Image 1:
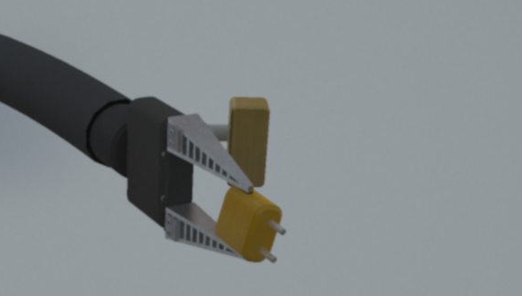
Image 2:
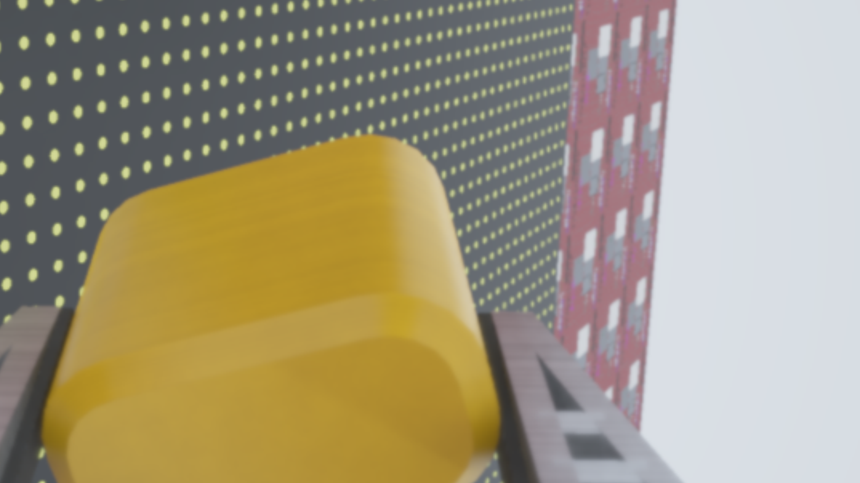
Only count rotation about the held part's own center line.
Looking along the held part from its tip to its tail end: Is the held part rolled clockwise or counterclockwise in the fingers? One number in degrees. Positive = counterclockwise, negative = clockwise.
-16
